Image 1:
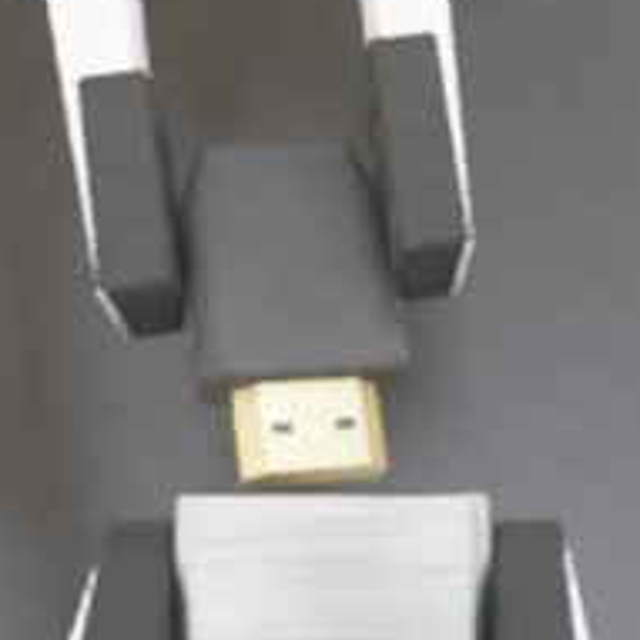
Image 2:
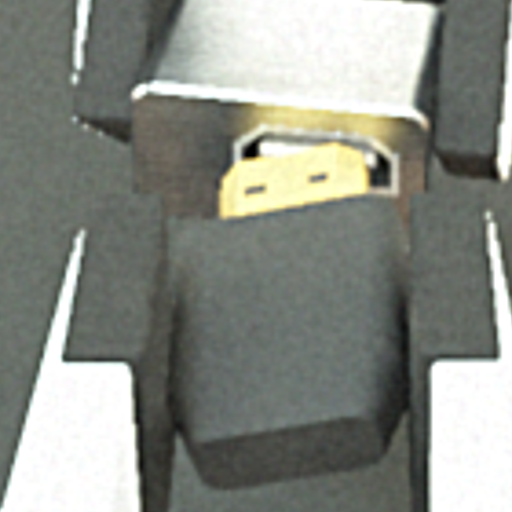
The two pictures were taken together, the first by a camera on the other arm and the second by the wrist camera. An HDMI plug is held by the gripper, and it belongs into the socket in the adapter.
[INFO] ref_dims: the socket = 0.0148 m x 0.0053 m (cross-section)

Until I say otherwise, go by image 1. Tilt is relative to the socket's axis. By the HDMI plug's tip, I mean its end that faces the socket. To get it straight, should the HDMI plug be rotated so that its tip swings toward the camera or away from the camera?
Away from the camera
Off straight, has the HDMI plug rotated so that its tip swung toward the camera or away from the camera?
Toward the camera
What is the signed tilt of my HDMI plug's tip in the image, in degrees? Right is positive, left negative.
8°
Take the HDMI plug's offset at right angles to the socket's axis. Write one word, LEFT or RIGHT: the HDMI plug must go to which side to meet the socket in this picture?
LEFT
